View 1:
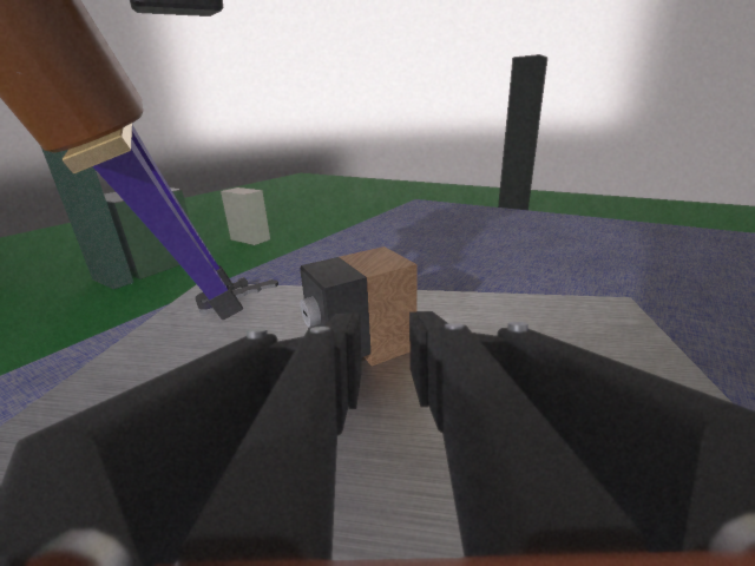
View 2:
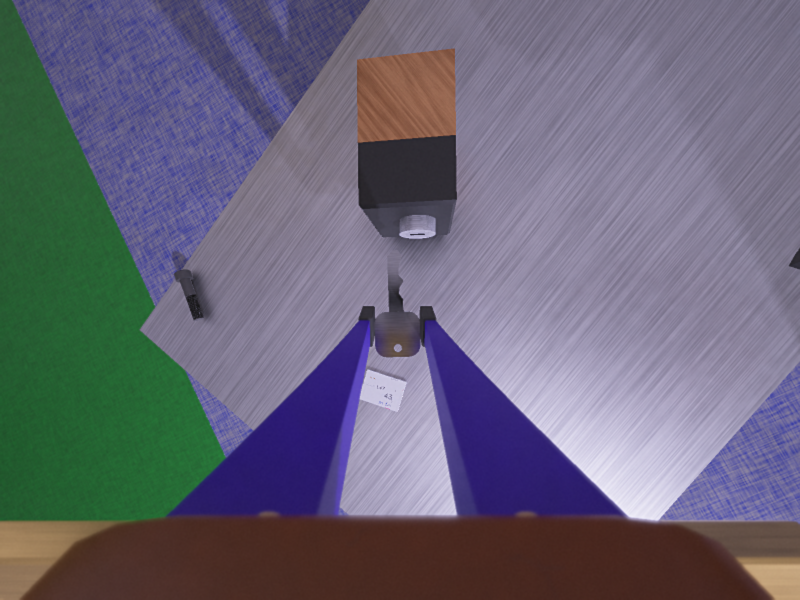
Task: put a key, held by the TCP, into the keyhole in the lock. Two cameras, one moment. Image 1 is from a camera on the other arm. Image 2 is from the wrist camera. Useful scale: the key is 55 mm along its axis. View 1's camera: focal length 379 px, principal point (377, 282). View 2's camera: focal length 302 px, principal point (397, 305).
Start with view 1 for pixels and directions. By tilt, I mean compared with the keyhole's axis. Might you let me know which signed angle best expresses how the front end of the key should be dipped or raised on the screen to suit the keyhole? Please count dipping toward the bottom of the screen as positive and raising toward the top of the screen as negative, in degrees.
+2°
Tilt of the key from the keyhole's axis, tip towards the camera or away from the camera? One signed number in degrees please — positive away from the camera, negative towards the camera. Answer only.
0
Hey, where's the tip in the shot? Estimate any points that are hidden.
(277, 282)
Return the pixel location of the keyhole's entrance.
(305, 313)
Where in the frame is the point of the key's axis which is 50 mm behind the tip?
(205, 302)
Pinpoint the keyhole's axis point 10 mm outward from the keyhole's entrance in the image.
(292, 316)
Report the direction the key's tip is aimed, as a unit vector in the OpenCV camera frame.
[0.86, -0.27, 0.42]
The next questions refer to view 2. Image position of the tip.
(395, 250)
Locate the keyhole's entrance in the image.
(417, 234)
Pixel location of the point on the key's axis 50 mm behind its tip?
(397, 346)
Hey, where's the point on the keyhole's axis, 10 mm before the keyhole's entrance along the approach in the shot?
(417, 251)
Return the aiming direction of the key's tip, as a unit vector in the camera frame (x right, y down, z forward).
[-0.03, -1.00, -0.02]
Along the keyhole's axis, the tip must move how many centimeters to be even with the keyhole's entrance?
1.41 cm
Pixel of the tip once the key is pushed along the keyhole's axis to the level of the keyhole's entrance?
(394, 223)
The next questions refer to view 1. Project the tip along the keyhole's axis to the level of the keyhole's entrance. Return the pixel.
(296, 278)
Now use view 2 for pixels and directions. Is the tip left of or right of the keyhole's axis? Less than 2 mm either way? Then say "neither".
left
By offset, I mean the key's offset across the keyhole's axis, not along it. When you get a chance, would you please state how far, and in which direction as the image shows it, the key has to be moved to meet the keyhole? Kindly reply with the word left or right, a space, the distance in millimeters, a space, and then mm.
right 12.5 mm
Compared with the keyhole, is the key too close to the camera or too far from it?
Too close
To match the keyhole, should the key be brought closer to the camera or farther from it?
Farther
